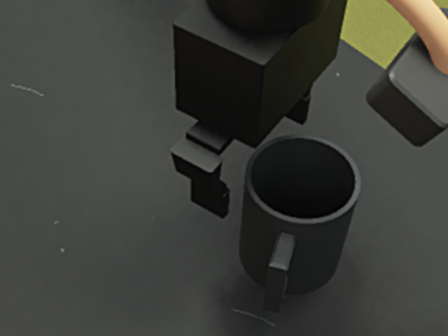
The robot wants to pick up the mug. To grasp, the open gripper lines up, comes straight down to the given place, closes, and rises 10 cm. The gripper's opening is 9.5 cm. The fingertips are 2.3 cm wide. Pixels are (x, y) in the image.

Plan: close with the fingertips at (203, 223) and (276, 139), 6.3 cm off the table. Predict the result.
It slips out as the fingers close.
